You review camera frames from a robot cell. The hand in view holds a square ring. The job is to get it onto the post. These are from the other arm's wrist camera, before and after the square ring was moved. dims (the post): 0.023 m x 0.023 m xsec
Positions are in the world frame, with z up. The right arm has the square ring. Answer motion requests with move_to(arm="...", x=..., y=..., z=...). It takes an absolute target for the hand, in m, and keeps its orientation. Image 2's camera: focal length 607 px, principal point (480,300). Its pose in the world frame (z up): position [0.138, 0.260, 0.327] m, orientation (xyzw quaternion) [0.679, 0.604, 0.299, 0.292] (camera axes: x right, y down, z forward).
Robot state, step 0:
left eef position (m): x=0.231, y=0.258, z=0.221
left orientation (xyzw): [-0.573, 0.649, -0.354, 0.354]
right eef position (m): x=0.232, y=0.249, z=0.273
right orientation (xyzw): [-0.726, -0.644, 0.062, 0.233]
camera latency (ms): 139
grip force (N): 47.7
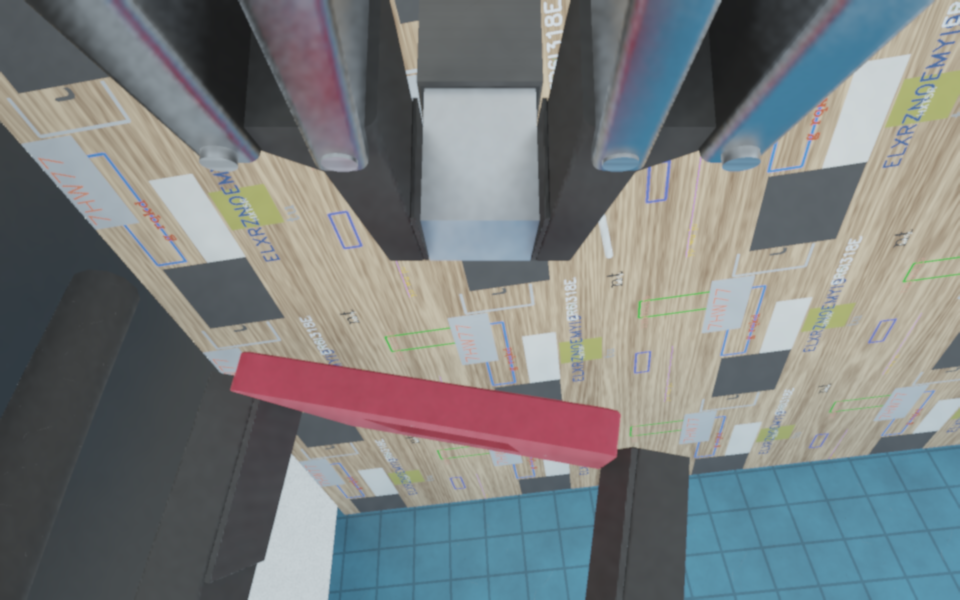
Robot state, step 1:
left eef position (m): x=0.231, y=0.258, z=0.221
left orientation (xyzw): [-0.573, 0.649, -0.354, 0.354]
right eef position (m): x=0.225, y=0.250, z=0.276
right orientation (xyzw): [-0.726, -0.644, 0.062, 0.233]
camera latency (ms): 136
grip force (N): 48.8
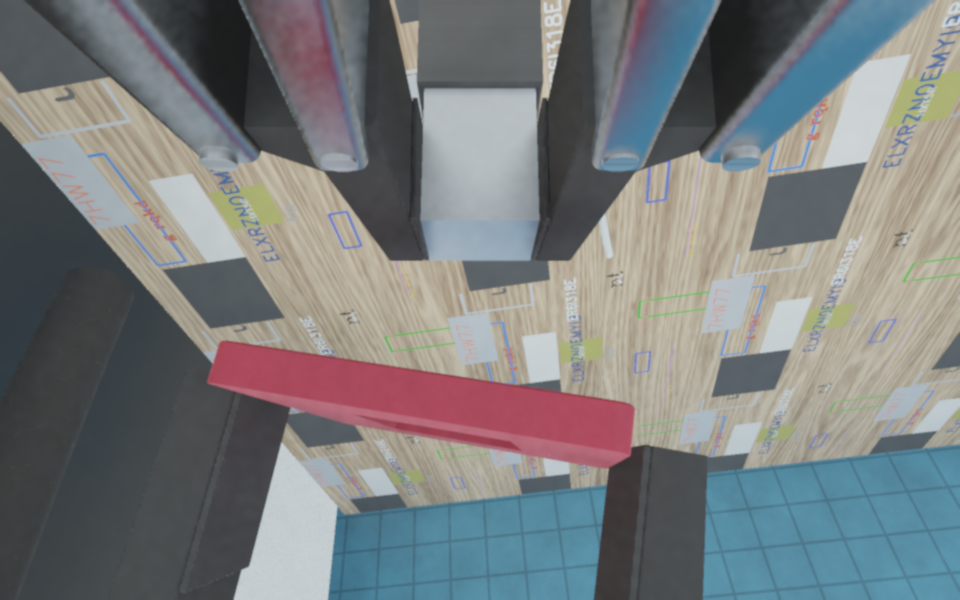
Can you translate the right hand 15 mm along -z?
move_to(arm="right", x=0.225, y=0.250, z=0.261)
